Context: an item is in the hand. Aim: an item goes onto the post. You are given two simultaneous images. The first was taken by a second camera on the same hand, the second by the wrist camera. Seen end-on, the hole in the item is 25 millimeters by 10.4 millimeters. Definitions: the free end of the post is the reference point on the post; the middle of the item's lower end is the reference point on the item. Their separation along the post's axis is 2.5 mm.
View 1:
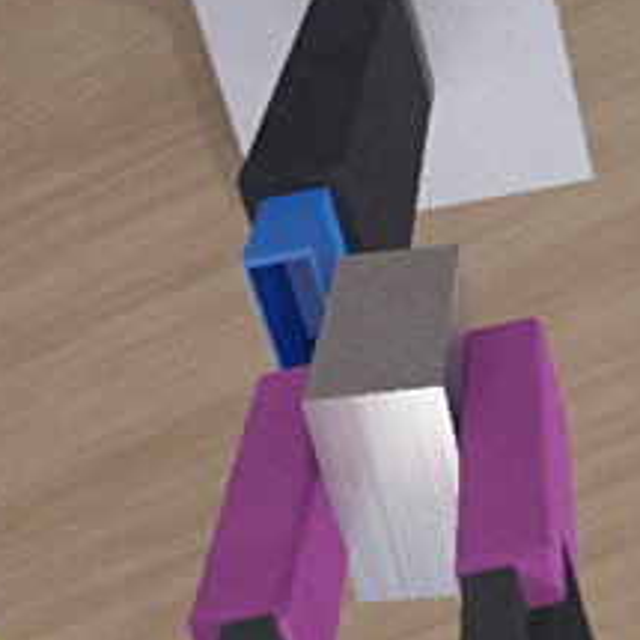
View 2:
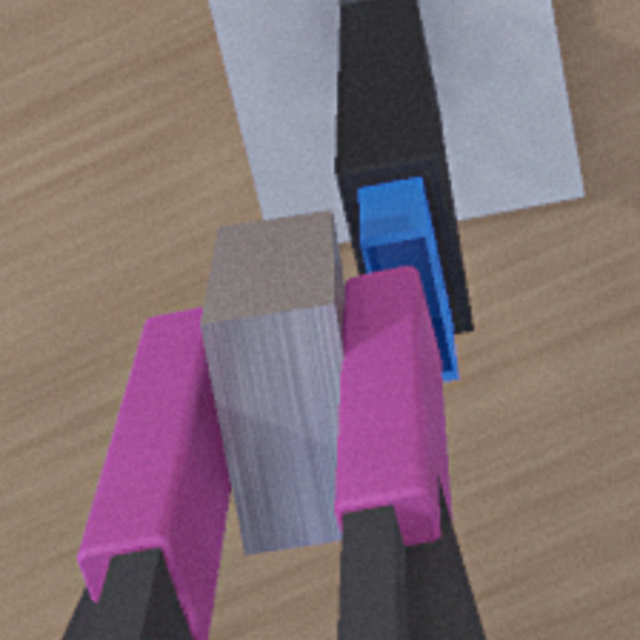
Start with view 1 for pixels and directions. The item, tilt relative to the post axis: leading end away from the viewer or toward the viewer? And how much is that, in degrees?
toward, 4 degrees
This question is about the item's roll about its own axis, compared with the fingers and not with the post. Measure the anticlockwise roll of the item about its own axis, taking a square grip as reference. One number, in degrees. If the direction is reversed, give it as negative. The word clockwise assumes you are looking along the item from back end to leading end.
-5
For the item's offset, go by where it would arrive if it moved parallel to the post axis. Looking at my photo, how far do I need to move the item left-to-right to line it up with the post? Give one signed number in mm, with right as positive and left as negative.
-15.2 mm
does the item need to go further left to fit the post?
yes
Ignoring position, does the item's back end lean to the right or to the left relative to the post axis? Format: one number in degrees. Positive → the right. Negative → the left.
-1
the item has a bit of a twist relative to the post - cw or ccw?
cw
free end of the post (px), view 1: [300, 331]
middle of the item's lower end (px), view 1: [421, 344]
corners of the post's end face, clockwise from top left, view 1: [240, 259], [310, 246], [358, 399], [291, 411]
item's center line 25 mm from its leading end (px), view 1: [398, 498]
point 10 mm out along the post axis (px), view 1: [287, 381]
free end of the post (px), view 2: [410, 310]
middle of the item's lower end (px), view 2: [293, 319]
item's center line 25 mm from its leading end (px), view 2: [288, 431]
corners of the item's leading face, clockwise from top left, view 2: [218, 225], [332, 208], [365, 410], [255, 427]
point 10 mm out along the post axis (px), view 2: [413, 353]
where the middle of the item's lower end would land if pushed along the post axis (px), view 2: [294, 309]
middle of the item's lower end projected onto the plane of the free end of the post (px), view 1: [422, 332]
